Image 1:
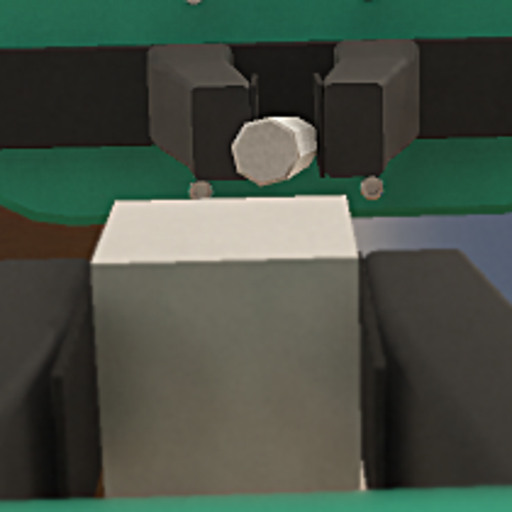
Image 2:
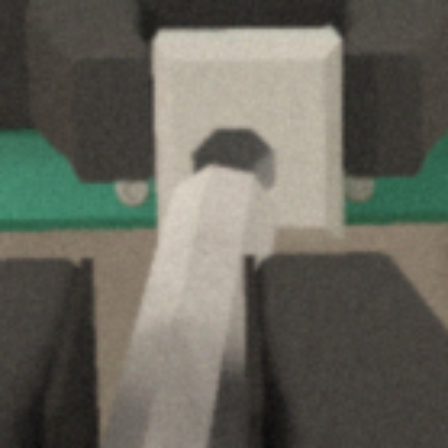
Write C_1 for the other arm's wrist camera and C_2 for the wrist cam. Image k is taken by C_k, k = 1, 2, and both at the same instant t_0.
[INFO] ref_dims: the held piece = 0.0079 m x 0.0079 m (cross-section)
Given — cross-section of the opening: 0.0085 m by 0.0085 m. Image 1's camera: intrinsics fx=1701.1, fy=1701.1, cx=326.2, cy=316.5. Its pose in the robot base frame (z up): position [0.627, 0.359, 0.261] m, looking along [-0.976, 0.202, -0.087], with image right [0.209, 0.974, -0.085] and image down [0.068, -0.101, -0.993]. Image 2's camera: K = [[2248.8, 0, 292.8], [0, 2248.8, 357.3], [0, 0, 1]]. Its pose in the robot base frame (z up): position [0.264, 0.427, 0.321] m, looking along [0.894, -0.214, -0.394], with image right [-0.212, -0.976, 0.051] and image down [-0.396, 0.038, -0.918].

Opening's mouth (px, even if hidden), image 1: (254, 339)
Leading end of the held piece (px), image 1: (265, 151)
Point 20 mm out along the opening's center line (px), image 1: (256, 279)
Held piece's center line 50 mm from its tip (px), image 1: (288, 144)
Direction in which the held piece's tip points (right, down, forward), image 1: [-0.03, 0.12, -0.99]
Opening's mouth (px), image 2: (234, 169)
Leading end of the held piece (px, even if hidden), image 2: (222, 217)
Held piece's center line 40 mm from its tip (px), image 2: (178, 428)
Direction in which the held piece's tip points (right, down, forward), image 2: [0.03, -0.37, 0.93]
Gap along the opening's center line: 64.1 mm
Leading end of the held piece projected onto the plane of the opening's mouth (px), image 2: (224, 130)
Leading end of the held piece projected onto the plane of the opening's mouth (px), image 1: (264, 293)
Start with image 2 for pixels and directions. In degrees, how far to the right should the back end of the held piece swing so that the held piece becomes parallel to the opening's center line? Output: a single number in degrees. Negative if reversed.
4
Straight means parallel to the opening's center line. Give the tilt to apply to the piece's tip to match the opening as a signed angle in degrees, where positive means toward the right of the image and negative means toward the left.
-4°
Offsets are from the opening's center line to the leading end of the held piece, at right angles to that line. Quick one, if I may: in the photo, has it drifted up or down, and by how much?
Up, 4.1 mm
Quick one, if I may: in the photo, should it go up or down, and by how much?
Down, 4.1 mm
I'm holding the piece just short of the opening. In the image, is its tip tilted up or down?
Up
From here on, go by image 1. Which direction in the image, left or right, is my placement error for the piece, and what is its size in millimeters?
Right, 0.7 mm
